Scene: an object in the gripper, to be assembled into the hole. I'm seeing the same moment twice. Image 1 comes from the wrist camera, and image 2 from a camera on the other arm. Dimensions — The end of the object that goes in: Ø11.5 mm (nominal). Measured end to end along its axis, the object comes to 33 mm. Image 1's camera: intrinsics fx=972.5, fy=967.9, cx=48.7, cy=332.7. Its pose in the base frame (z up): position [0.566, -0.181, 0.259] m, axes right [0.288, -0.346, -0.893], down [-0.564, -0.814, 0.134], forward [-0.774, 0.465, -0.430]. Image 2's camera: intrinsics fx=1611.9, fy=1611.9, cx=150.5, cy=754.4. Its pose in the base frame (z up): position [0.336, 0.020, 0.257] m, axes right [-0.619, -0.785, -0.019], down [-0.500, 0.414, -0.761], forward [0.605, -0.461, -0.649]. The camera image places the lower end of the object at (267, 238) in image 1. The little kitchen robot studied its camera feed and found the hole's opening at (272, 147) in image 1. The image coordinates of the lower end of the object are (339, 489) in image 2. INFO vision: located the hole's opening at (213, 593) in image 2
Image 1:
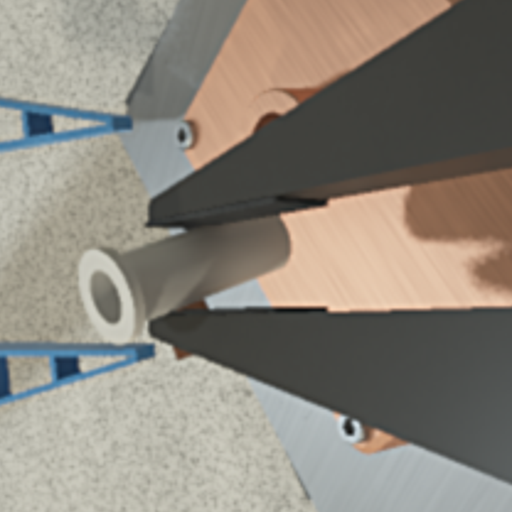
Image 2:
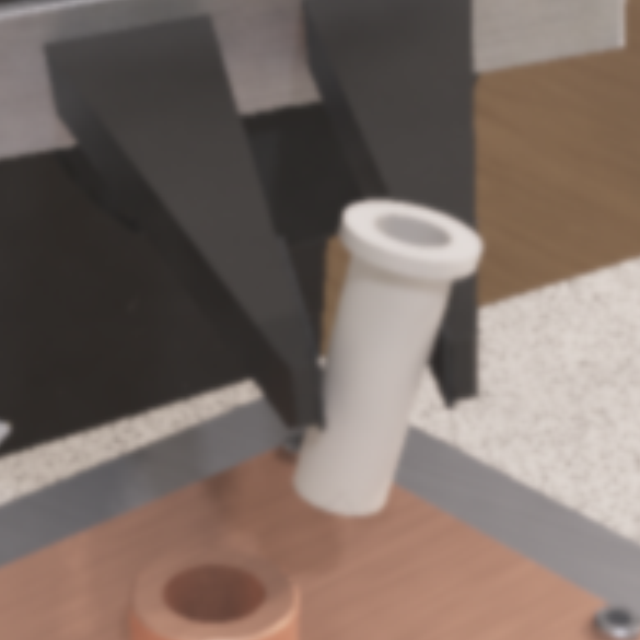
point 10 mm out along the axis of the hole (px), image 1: (226, 150)
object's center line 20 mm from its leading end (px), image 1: (173, 272)
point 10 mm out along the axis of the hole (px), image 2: (214, 523)
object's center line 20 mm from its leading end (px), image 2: (381, 340)
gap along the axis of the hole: 9 mm
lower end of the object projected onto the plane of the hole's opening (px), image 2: (335, 552)
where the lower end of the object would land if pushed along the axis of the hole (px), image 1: (310, 233)
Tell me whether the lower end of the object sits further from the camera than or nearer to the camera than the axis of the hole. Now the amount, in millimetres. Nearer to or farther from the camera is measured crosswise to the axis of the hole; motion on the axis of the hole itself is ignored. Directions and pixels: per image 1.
nearer, 9 mm
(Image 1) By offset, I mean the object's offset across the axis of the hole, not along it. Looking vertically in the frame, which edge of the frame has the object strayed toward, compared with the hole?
The bottom edge
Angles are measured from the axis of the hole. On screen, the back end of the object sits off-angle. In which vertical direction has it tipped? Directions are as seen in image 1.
Down
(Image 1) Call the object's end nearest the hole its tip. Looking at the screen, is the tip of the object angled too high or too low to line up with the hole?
Too high
